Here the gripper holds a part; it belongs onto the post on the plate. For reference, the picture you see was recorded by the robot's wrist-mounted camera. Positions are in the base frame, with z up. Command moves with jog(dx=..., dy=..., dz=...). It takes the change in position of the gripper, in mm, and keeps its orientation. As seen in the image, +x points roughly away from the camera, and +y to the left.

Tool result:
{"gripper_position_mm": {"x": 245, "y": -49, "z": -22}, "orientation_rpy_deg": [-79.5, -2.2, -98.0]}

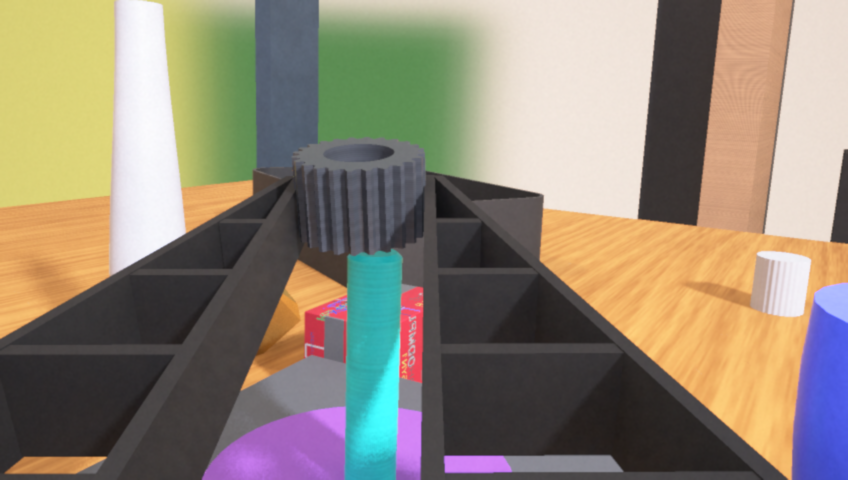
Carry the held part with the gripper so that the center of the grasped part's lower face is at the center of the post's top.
jog(dx=3, dy=-3, dz=-5)

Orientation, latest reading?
[-79.5, -2.2, -98.0]

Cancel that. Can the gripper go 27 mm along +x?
jog(dx=27, dy=0, dz=0)
